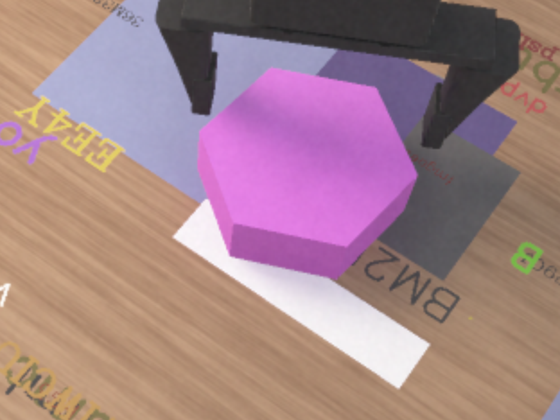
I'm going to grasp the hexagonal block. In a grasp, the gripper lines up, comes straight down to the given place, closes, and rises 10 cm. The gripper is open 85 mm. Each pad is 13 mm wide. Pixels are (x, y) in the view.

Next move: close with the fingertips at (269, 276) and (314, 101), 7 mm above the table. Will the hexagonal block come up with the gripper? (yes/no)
yes
